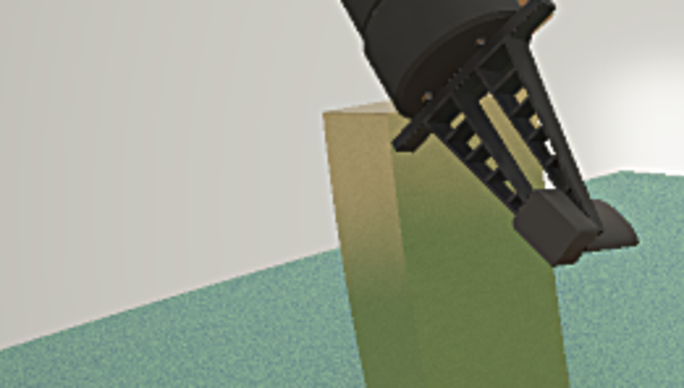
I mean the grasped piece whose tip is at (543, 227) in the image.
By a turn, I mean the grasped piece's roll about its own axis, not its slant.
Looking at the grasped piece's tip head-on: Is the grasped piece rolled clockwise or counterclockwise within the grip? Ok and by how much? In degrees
11° counterclockwise

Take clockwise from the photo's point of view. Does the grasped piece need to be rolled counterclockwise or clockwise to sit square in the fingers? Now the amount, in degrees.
11° clockwise

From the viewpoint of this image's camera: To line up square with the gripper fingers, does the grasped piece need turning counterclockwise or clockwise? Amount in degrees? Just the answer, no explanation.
11° clockwise

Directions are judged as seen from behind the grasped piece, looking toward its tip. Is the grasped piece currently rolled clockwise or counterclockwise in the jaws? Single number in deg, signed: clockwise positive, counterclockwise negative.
11
